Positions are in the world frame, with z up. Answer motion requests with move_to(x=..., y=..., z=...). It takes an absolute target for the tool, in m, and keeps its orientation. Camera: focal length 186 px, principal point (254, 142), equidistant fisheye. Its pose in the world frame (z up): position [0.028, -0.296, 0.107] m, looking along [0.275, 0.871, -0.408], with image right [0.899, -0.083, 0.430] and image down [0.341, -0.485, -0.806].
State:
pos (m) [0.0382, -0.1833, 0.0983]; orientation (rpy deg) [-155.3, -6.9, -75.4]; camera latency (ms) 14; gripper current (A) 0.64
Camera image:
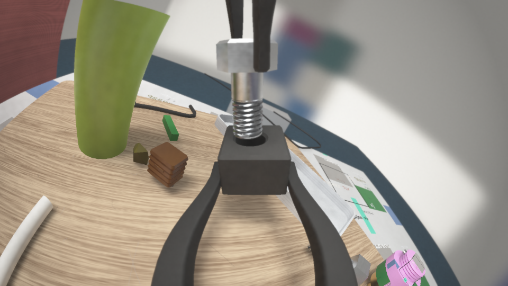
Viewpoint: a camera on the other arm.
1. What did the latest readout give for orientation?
[-155.3, -6.9, -75.4]

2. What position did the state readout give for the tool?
[0.0382, -0.1833, 0.0983]
